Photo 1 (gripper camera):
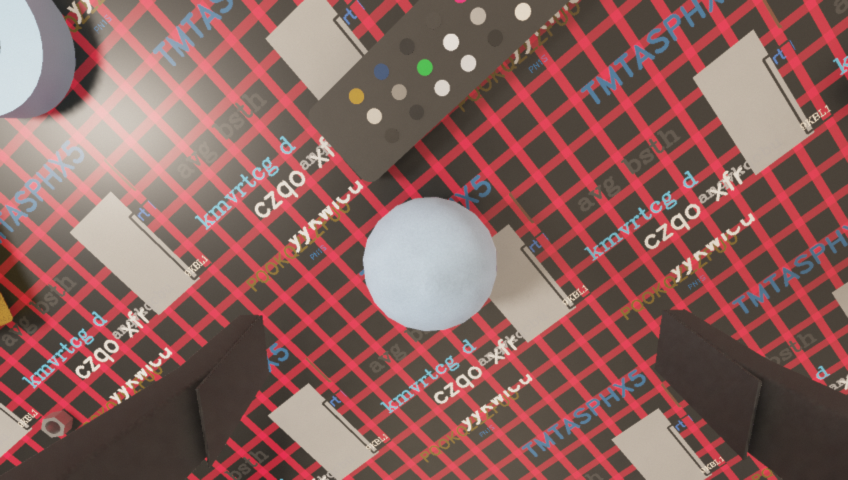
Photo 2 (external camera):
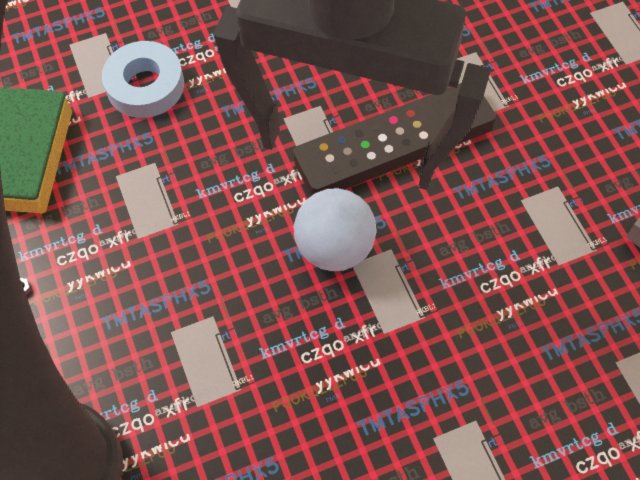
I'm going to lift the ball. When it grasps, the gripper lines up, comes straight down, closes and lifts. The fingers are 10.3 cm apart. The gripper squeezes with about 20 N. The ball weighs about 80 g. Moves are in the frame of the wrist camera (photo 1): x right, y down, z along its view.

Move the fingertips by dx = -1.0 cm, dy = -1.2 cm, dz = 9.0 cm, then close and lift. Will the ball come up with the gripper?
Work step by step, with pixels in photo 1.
Open fingertips: (313, 272) and (532, 269)
Their height above the table: 3.6 cm
Way in: clear.
The fingers overlap it by 2.7 cm from their tips.
Width at the pads: 6.2 cm
Once gripped, the pads press on it about 10° from head-on.
Weight: about 80 g
Center of mass: (430, 263), 0.3 cm horizontally from the middle of where it's gripped
The pads can hold that.
Answer: Yes

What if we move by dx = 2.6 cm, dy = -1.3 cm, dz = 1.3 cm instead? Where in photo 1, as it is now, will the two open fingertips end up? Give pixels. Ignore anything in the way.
(371, 287) and (721, 283)

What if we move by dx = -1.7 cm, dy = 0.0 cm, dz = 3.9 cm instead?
(258, 318) and (550, 314)

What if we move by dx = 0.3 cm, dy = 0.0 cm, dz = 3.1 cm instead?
(309, 322) and (617, 318)

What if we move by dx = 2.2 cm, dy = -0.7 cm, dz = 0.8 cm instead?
(354, 313) and (720, 308)

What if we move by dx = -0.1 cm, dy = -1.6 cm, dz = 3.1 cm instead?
(298, 273) and (605, 269)

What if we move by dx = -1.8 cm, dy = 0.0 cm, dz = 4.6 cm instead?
(263, 314) and (542, 310)

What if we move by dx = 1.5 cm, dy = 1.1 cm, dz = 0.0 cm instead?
(323, 385) and (715, 380)

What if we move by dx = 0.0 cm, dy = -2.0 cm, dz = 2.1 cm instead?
(291, 264) and (621, 260)
